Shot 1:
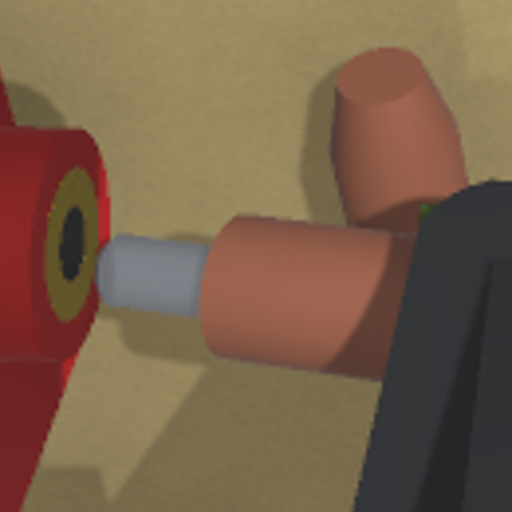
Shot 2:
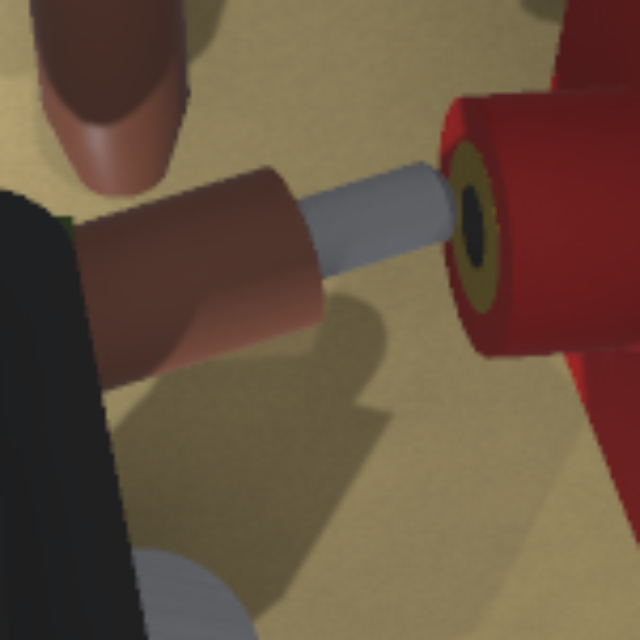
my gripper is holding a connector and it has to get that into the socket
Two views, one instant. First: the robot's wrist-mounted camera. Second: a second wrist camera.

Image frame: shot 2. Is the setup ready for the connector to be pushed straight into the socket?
No. Swing the connector's tail end 13° up in the image and 4° away from the camera, pivoting on its tip. Shift the connector 2 mm down in the image and 2 mm away from the camera. Then slide it straight in.

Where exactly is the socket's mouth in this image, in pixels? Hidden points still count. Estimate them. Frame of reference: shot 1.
[72, 243]

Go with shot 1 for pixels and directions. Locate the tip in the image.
[108, 268]

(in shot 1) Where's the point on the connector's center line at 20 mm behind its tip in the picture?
[343, 300]

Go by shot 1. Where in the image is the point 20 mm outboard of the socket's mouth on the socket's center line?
[329, 252]

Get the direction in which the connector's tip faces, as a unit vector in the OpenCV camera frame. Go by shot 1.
[-0.95, -0.07, 0.31]

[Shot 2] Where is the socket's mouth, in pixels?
[473, 226]

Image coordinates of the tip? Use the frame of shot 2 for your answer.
[444, 197]

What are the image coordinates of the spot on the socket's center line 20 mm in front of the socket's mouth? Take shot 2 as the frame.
[180, 246]

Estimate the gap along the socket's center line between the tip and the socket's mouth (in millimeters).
2 mm

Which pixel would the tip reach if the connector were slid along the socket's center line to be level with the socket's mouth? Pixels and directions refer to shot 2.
[477, 194]

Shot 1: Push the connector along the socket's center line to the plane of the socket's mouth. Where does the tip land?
[80, 267]

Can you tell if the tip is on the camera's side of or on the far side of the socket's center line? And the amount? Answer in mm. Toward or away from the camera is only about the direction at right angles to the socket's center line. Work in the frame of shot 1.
Far side, 2 mm
